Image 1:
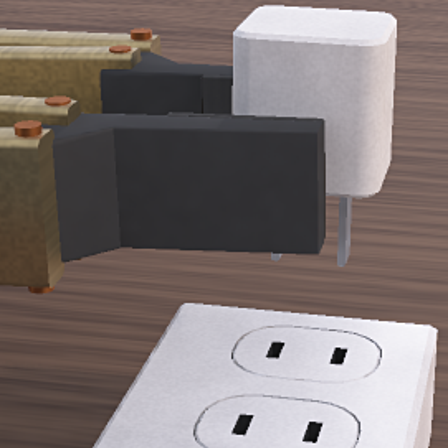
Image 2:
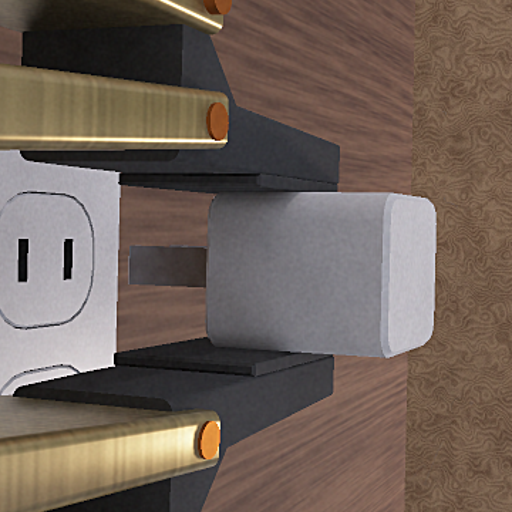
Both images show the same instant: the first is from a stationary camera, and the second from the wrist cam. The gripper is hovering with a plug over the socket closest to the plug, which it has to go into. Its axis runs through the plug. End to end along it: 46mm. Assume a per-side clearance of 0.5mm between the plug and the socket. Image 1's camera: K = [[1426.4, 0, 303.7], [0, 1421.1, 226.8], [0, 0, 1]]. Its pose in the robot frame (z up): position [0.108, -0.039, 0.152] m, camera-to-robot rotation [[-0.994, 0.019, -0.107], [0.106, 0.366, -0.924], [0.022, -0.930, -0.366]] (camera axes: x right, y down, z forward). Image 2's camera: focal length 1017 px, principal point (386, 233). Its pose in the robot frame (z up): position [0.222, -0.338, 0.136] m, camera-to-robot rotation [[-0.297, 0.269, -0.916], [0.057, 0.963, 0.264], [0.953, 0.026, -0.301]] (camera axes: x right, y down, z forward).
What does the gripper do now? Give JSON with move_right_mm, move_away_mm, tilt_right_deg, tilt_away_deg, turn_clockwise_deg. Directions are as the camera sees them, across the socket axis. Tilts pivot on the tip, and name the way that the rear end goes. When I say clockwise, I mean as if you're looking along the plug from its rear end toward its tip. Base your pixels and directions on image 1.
{"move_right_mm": -0.3, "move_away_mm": 0.0, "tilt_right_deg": 0, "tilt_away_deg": 0, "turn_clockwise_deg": 0}
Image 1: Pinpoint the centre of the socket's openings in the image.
(306, 353)
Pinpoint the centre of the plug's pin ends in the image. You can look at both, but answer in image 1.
(310, 258)
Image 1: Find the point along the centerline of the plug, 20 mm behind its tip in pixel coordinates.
(313, 159)
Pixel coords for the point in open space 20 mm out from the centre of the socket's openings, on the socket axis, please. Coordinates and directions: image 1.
(309, 260)
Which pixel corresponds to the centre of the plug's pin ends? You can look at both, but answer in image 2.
(150, 263)
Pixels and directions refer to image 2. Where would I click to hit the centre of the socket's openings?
(46, 259)
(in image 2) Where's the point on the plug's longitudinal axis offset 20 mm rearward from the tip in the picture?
(258, 267)
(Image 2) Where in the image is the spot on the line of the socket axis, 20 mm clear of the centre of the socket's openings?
(147, 263)
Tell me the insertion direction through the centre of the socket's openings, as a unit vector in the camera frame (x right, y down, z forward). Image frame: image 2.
[-0.95, -0.03, 0.30]
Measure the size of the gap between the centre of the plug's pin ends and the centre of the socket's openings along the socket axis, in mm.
20.4
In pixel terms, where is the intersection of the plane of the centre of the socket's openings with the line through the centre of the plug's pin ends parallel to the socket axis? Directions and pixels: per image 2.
(47, 259)
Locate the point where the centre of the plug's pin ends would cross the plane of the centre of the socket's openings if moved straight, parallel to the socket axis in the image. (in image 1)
(308, 353)
